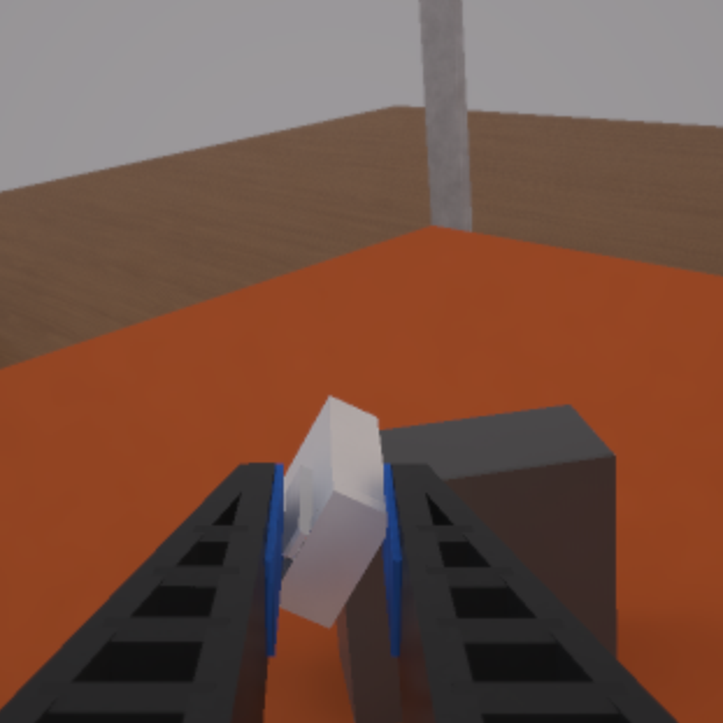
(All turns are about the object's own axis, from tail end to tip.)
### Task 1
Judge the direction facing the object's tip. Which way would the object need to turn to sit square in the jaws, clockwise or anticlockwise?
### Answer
Clockwise

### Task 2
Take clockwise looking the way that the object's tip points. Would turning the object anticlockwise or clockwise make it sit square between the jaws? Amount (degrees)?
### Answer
27° anticlockwise

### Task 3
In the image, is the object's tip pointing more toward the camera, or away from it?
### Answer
Away

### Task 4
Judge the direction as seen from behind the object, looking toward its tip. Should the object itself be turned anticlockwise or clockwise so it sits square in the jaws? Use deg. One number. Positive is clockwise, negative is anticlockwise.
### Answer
-27
